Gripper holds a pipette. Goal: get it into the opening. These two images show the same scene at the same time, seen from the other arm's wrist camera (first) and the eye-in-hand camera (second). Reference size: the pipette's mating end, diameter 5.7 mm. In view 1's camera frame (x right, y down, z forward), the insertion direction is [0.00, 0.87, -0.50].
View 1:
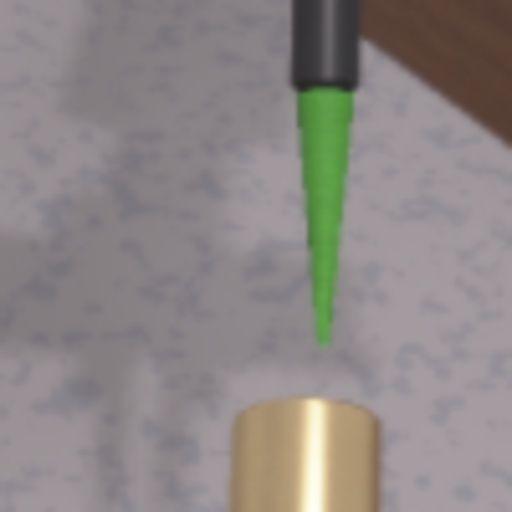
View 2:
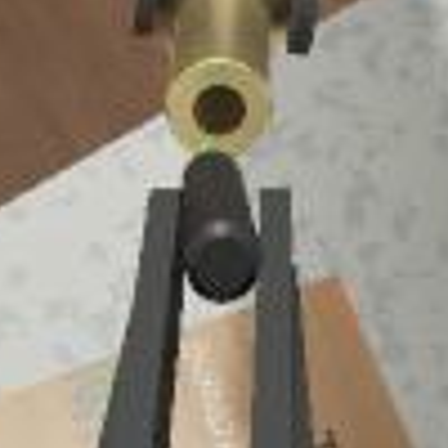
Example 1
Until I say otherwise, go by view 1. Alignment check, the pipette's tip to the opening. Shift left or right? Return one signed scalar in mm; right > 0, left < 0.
-1.3
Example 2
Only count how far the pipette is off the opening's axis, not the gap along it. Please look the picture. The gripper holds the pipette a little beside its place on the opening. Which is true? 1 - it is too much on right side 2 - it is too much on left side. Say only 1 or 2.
1
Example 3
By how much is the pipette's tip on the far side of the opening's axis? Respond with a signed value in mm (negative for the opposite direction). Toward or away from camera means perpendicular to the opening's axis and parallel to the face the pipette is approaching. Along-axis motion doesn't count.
+1.1
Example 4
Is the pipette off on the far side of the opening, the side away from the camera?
Yes
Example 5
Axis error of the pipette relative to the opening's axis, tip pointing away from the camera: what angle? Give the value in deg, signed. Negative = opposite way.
+18
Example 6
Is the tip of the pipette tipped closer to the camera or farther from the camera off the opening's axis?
farther
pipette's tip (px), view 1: [323, 345]
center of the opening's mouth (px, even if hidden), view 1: [307, 420]
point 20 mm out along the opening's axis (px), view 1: [313, 219]
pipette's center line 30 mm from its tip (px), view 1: [325, 33]
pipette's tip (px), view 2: [206, 145]
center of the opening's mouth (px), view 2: [219, 110]
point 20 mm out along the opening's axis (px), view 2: [215, 188]
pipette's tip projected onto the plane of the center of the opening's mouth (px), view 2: [208, 117]
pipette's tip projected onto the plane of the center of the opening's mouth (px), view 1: [320, 424]
